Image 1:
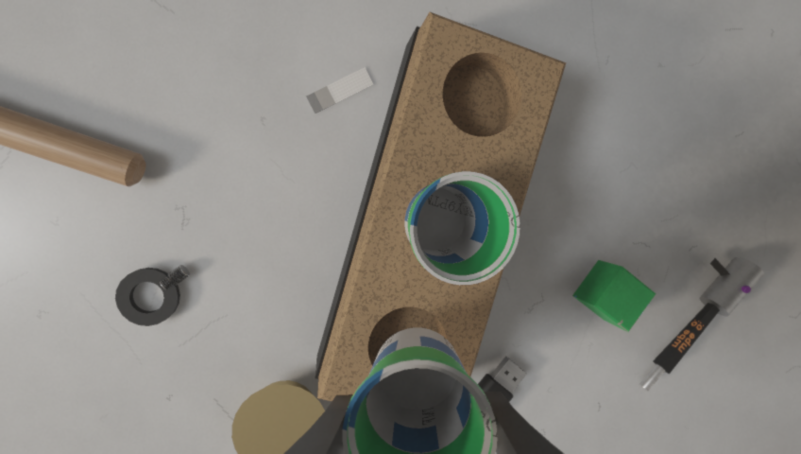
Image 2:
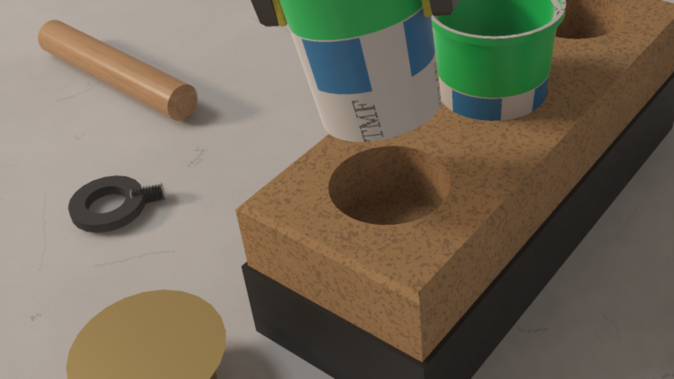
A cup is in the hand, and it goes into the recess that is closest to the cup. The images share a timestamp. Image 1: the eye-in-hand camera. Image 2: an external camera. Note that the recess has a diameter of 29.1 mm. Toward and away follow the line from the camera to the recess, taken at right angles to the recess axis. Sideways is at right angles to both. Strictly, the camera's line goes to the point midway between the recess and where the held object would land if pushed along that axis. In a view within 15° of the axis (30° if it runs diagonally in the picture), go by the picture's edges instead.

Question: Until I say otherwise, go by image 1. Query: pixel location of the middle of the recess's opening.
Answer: [408, 346]

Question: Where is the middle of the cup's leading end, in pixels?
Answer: [417, 369]

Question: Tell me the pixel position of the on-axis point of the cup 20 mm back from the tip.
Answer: [418, 395]

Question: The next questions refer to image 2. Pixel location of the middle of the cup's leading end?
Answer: [381, 109]

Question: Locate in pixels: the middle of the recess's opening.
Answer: [389, 183]

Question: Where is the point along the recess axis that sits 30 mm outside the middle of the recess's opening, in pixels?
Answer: [382, 77]

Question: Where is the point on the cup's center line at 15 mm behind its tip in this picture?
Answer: [367, 48]

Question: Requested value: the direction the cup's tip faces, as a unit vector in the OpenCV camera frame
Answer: [0.23, 0.81, 0.53]

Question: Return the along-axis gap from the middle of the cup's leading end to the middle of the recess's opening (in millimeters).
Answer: 21.4

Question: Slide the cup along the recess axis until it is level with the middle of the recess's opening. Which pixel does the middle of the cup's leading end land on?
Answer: [386, 182]

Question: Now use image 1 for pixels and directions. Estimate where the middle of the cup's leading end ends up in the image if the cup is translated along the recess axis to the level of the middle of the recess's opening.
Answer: [406, 346]

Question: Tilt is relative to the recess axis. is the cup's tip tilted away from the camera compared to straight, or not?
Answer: yes

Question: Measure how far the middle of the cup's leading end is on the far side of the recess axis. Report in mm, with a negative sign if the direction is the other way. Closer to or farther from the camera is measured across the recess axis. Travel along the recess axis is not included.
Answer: -0.3

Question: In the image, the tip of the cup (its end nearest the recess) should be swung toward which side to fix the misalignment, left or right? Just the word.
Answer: left

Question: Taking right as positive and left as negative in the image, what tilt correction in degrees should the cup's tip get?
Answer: -8°

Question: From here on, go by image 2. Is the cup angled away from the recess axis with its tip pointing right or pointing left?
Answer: right

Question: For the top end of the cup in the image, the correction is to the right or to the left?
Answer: right
